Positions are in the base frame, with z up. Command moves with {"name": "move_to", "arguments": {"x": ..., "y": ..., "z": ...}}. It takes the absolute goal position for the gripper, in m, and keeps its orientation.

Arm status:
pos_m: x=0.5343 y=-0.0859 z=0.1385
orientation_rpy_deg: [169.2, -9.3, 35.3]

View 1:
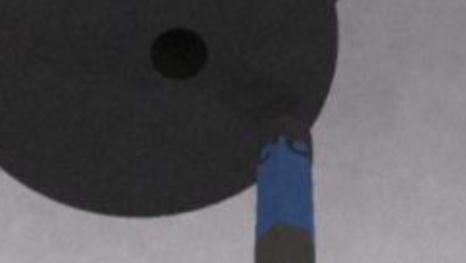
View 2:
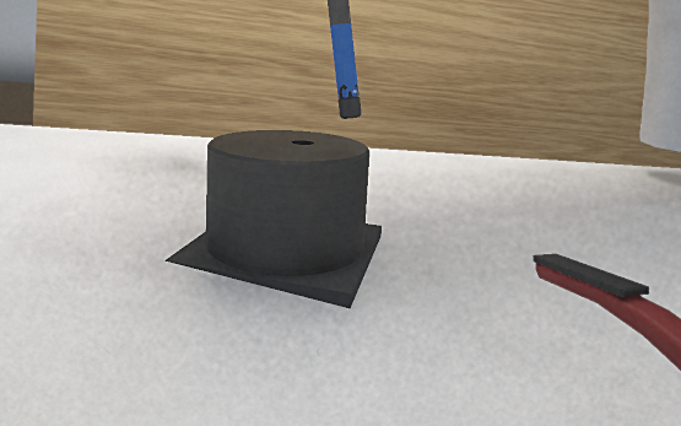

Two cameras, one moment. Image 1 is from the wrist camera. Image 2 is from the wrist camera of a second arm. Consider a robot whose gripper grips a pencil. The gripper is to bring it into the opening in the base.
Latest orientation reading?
[169.2, -9.3, 35.3]
